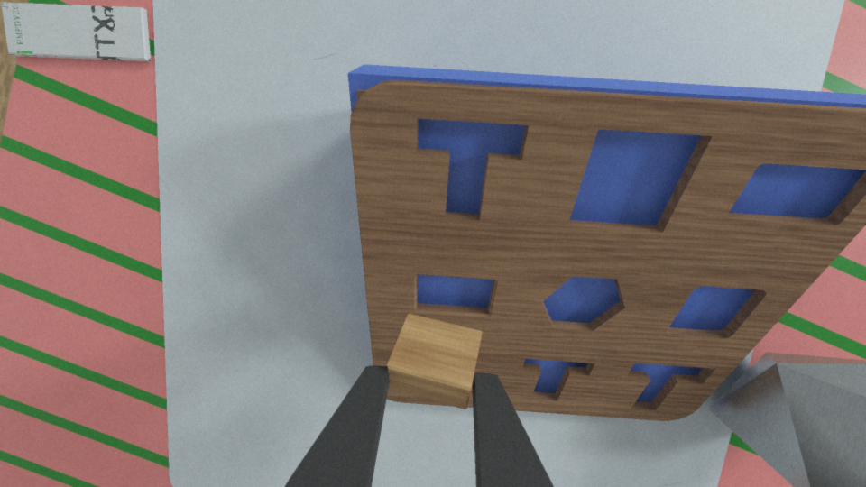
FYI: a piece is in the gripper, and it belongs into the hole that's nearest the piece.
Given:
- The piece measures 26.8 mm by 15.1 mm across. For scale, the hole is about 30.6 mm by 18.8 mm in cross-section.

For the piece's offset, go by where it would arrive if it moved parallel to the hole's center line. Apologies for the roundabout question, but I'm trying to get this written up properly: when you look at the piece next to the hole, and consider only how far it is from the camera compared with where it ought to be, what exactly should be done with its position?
Move it closer to the camera
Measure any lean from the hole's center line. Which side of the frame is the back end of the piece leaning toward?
Left
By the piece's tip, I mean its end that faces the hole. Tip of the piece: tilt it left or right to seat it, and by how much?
Left by 12°
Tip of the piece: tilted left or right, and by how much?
Right by 12°
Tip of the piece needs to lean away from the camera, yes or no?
Yes
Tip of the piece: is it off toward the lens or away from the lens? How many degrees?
Toward the lens, 7°
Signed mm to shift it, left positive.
-3.7 mm
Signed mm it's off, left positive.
3.7 mm
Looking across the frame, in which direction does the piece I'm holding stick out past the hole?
To the left.
